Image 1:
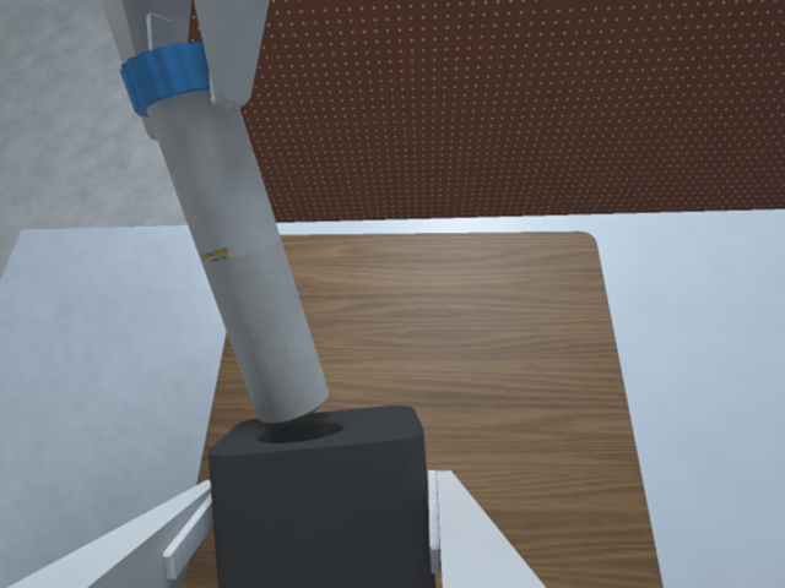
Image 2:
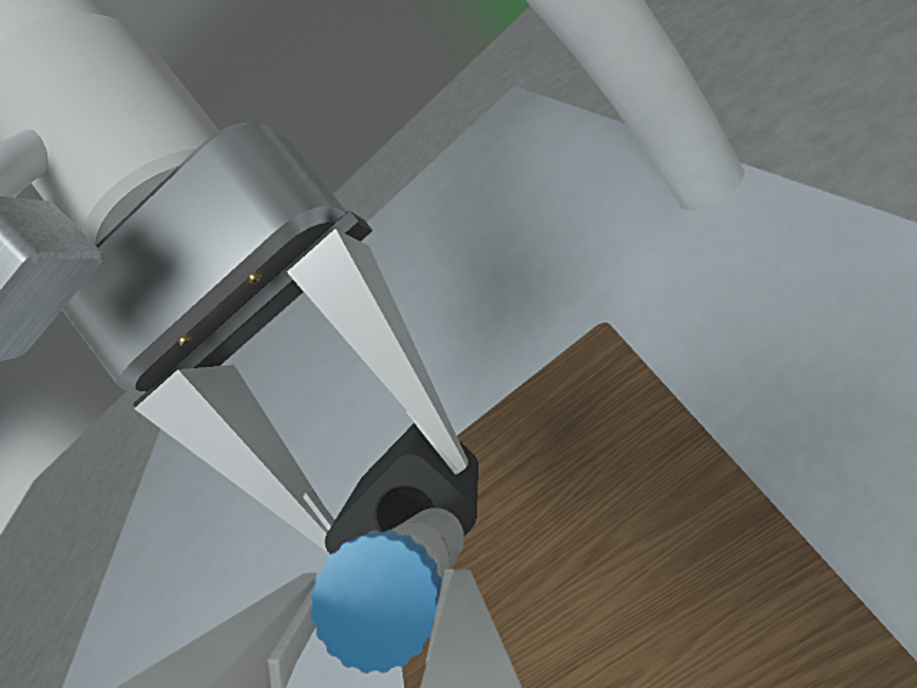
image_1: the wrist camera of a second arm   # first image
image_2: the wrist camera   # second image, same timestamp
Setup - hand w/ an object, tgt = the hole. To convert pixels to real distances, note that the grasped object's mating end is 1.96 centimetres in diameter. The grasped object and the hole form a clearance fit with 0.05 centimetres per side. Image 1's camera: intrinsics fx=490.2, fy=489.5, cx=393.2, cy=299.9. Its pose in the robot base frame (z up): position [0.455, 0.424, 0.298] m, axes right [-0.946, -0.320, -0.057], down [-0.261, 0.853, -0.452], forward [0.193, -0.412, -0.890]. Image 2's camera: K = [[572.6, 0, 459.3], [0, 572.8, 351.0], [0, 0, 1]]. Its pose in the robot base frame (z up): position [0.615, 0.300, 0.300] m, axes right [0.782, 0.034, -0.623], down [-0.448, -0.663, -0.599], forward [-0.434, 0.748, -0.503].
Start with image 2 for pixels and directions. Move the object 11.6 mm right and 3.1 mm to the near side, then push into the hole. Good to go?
Not yet. That move goes the wrong way. Swing the object's rear end 7.1° right and 16.4° to the far side, pivoting on its tip. Move the object 11.6 mm left and 3.1 mm to the near side. Then guide it straight in.
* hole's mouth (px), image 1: (300, 429)
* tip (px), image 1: (294, 406)
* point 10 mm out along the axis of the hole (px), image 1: (297, 388)
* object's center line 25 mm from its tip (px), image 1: (265, 319)
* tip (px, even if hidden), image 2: (435, 537)
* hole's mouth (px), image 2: (405, 516)
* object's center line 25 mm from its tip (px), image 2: (424, 549)
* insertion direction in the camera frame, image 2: [0.04, -0.13, 0.99]
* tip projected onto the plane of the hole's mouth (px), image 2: (436, 532)
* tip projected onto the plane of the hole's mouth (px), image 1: (295, 419)
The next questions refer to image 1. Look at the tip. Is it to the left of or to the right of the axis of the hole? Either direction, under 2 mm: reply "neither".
neither
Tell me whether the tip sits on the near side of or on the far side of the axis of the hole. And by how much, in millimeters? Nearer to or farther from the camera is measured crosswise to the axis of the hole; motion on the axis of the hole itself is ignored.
11.9 mm to the far side
